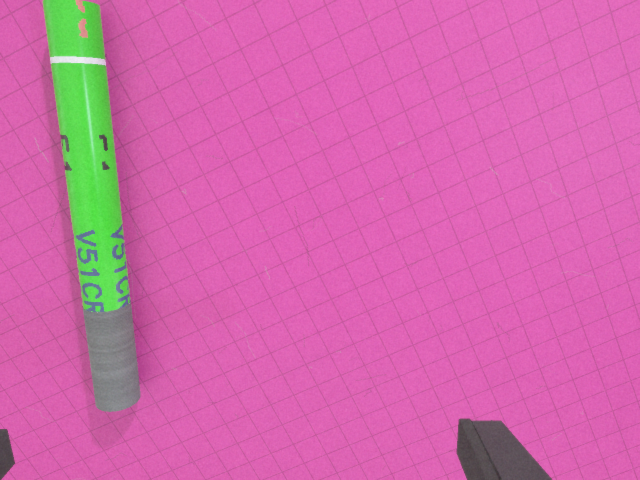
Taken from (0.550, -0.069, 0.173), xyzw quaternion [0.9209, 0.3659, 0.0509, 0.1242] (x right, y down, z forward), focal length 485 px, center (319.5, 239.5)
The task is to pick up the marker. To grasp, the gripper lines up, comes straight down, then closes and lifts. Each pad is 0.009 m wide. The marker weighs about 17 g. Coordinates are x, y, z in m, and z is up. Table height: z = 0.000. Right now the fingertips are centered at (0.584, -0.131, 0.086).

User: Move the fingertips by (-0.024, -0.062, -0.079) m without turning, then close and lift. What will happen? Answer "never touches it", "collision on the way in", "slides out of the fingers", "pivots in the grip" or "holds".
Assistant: holds
